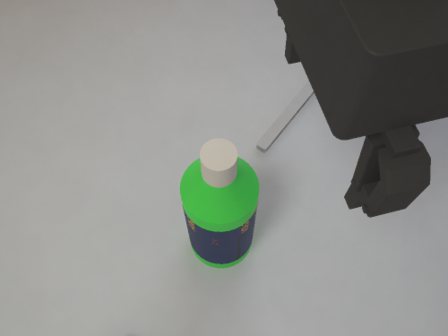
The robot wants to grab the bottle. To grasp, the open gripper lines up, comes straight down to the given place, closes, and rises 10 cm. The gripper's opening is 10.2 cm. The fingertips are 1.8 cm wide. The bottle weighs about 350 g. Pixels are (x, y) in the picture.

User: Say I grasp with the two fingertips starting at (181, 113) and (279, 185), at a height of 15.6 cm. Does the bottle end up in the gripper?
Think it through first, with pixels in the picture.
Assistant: Way in: clear.
The fingers overlap it by 2.0 cm from their tips.
They meet a corner or a slope.
That's too steep for friction to hold.
Answer: No
